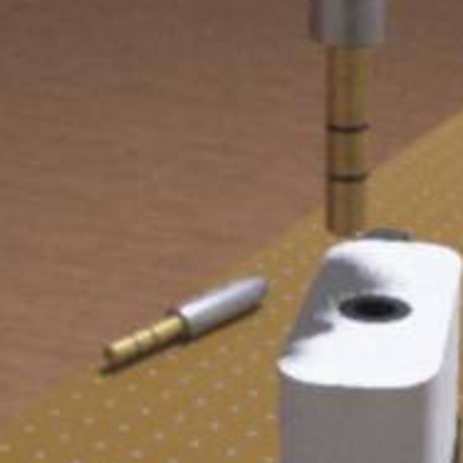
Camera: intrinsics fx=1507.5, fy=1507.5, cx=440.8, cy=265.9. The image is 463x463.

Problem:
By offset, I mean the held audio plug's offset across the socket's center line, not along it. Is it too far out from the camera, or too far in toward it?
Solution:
Too far in toward the camera, 3.1 mm.
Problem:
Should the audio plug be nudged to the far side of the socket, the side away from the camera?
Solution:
Yes
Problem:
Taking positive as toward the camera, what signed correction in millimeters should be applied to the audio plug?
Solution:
-3.1 mm
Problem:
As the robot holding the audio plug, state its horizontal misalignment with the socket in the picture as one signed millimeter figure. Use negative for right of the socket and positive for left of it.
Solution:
+4.5 mm
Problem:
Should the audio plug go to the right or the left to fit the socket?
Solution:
It should go to the right.
